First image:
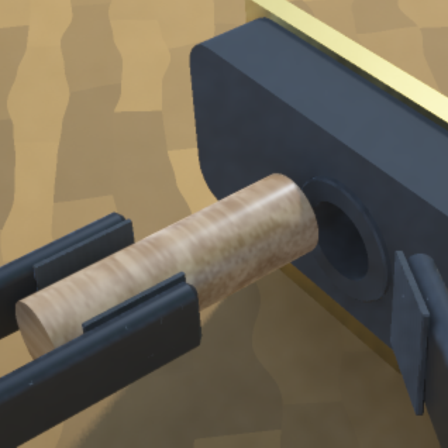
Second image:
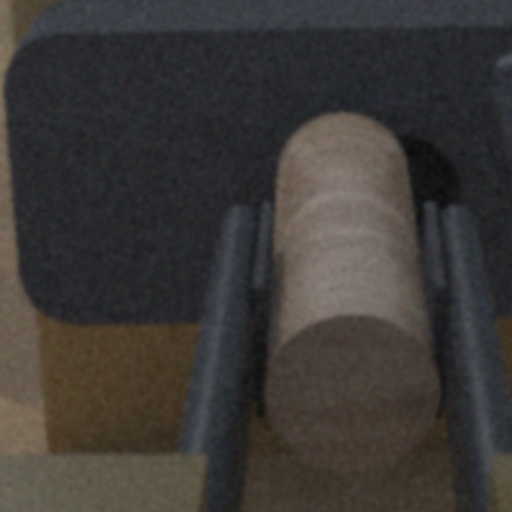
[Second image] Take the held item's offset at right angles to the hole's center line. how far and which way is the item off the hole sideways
6.6 mm left

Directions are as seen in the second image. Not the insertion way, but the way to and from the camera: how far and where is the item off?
5.3 mm too close to the camera
